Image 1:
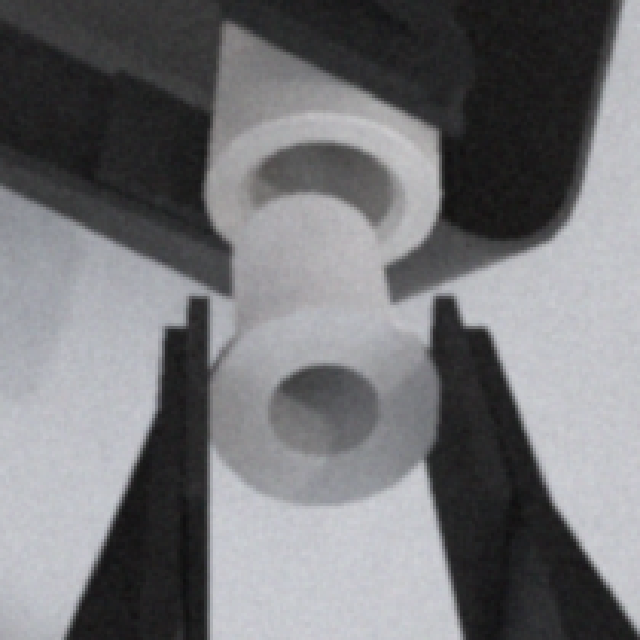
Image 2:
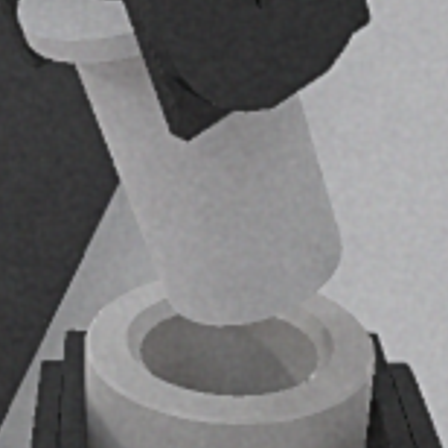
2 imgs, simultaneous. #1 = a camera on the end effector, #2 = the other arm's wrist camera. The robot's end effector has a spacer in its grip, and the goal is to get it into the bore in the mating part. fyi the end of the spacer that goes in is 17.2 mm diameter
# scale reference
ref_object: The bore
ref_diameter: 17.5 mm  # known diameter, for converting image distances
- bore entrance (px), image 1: (321, 202)
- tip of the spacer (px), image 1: (305, 259)
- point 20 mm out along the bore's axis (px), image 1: (317, 330)
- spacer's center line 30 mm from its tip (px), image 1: (323, 403)
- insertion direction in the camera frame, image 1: [0.07, -0.72, 0.69]
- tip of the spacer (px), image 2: (252, 265)
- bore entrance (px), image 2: (229, 339)
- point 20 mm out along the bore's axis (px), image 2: (239, 148)
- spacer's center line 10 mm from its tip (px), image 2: (223, 178)
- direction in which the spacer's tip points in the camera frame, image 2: [0.32, 0.77, 0.55]
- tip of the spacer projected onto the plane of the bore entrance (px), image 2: (248, 344)
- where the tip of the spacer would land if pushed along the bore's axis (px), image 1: (307, 207)
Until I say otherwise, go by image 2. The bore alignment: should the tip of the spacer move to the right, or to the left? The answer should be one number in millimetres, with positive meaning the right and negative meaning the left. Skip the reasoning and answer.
-1.8
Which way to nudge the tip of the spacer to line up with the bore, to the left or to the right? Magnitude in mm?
left, 1.8 mm
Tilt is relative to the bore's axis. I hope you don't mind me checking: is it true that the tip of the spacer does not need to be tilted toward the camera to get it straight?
No
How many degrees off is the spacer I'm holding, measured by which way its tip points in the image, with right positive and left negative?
18°
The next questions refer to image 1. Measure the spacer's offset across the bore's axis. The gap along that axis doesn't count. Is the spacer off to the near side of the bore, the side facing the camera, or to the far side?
far
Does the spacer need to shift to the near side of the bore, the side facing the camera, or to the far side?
near
